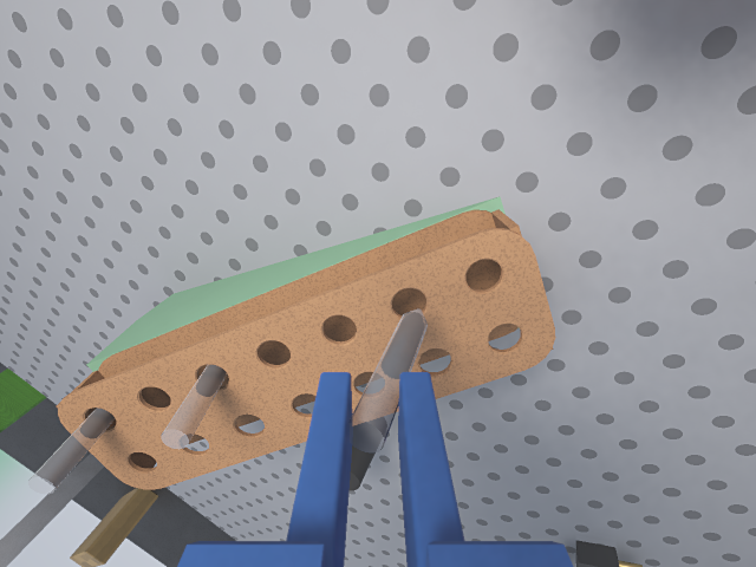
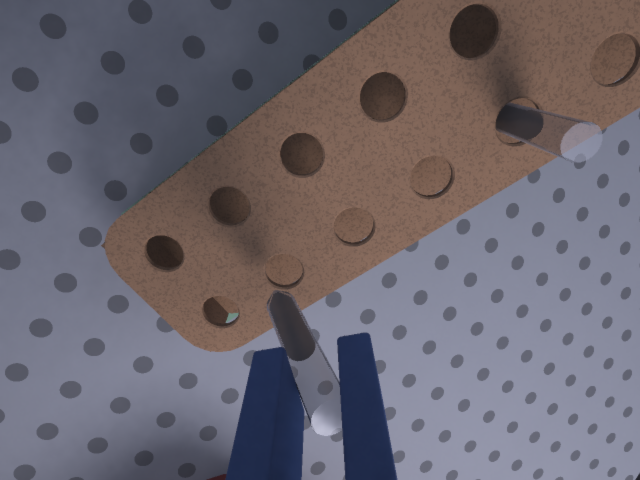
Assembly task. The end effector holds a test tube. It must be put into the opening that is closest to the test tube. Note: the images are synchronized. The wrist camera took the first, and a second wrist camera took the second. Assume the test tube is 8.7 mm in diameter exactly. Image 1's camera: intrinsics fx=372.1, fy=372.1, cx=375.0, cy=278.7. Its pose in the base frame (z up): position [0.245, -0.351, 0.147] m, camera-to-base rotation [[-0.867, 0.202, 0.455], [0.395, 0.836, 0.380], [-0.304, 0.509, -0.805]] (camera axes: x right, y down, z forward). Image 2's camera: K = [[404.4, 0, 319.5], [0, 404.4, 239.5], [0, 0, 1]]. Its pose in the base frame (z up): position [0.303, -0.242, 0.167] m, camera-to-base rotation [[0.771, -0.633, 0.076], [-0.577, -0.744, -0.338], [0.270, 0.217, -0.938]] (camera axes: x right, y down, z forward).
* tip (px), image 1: (418, 311)
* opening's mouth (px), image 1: (409, 304)
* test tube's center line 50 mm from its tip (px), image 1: (370, 422)
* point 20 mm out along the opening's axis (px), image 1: (414, 335)
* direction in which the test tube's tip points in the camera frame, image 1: [0.31, -0.40, 0.86]
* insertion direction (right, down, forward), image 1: [0.00, -0.41, 0.91]
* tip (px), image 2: (275, 292)
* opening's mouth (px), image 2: (283, 271)
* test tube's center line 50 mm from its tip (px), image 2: (325, 402)
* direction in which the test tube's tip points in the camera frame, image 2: [-0.30, -0.33, 0.90]
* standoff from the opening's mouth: 9 mm
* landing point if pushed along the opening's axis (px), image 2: (278, 278)
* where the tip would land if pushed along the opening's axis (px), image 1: (416, 299)
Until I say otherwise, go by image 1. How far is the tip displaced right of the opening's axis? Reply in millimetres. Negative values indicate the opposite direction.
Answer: 3
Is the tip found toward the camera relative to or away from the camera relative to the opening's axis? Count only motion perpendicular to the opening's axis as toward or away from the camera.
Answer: toward
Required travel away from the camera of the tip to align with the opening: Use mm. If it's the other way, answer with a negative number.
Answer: 2
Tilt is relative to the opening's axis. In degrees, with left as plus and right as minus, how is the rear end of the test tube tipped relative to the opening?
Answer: +18°
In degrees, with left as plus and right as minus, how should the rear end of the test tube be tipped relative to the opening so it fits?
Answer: -18°
